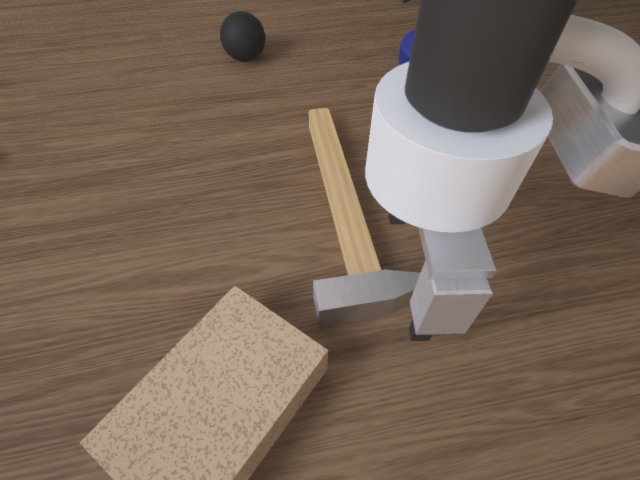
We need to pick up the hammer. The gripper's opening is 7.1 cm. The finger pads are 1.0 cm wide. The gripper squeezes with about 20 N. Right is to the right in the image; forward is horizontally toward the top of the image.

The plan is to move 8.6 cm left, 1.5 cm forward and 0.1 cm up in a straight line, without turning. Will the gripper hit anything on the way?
No
